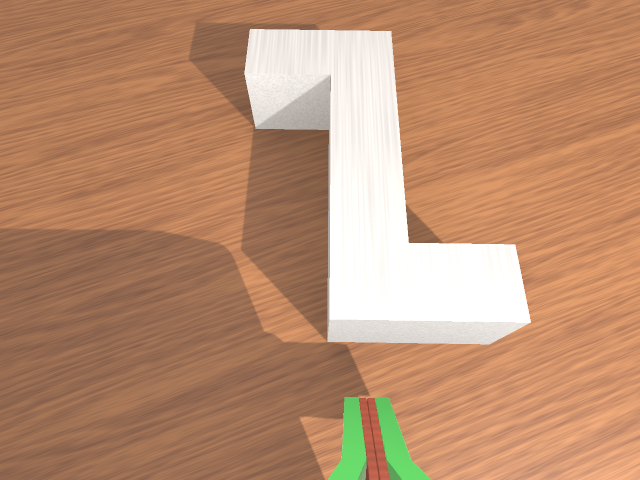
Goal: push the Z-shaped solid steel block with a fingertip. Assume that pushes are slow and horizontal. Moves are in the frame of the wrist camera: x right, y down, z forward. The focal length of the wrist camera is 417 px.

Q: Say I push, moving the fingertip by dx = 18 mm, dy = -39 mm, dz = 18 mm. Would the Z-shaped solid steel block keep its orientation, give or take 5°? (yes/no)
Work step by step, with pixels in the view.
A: The push goes from (365, 416) to (409, 288).
In the view, it goes mostly up.
The center of mass is at (361, 175). Projected to the push's height, it's at (359, 184).
The push's line passes right of the center of mass.
Pushing up, right of the center of mass, turns it counterclockwise.
Answer: no

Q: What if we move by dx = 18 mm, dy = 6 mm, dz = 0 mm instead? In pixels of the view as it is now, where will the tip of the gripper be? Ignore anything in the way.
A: (423, 435)
